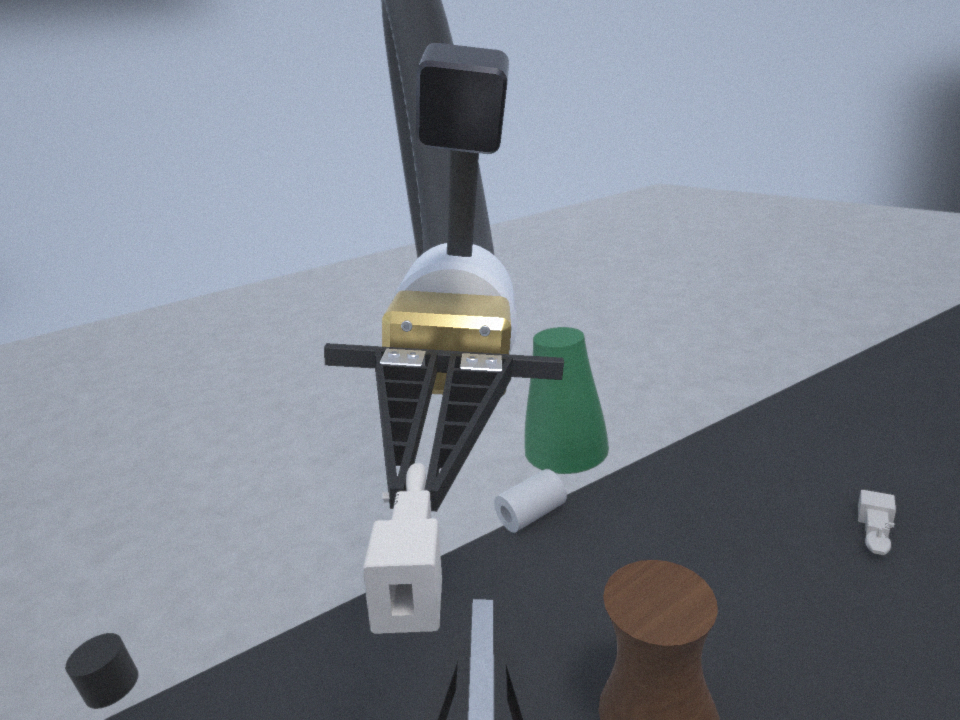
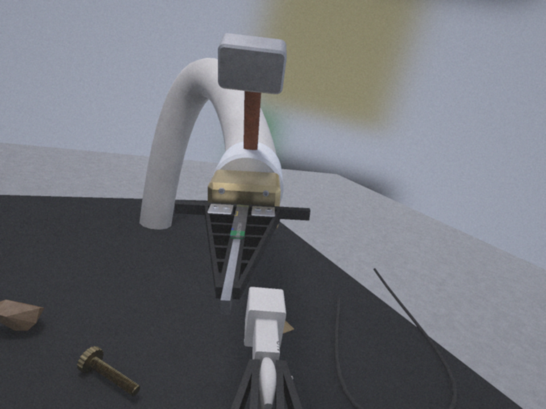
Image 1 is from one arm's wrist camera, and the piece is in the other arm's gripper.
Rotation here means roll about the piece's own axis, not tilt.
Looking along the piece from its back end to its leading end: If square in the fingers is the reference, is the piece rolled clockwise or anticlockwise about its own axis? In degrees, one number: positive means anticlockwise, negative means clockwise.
-5

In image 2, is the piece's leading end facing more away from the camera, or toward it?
away

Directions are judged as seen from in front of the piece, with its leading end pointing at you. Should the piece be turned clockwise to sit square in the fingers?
yes
